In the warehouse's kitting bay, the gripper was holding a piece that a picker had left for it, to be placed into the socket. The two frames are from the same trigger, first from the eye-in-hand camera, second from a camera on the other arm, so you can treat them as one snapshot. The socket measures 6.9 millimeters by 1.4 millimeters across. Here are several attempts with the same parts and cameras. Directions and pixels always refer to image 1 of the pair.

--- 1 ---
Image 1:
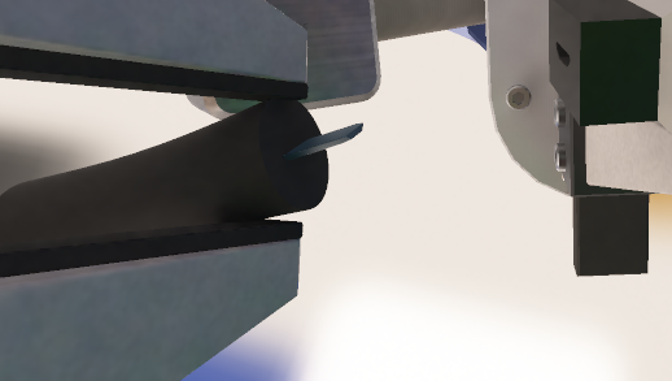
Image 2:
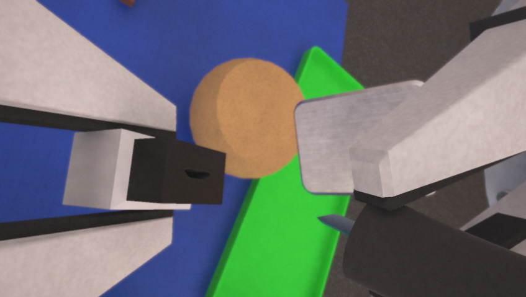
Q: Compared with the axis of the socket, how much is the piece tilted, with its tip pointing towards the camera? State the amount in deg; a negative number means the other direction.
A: 16
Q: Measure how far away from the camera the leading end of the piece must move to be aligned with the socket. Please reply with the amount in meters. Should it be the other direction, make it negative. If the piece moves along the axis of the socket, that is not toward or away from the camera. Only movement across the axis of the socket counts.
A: 0.0018
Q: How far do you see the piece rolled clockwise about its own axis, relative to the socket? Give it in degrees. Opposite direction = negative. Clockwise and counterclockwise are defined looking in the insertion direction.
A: -8
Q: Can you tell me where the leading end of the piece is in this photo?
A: [355, 132]
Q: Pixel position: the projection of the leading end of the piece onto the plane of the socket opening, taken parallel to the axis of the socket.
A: [570, 117]

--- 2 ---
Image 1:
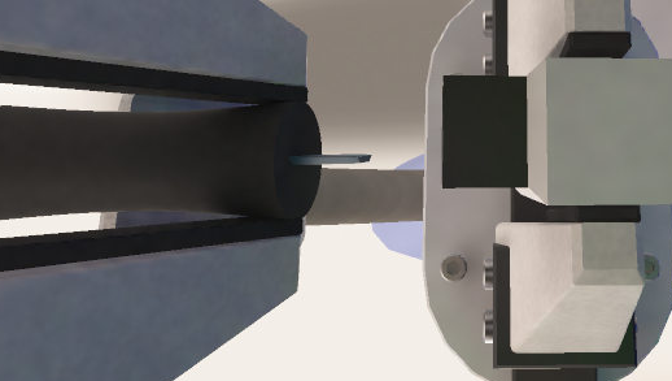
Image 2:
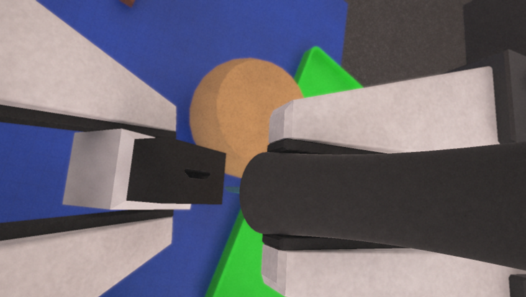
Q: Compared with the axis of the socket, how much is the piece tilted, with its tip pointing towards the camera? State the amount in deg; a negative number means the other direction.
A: 10
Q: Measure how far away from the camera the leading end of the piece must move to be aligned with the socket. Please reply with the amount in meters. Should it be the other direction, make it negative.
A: 0.0002
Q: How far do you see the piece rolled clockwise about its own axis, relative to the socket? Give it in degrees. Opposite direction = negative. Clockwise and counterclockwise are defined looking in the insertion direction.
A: 3
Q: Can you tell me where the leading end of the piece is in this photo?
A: [364, 159]
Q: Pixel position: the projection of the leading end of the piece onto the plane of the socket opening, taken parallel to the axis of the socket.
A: [442, 158]
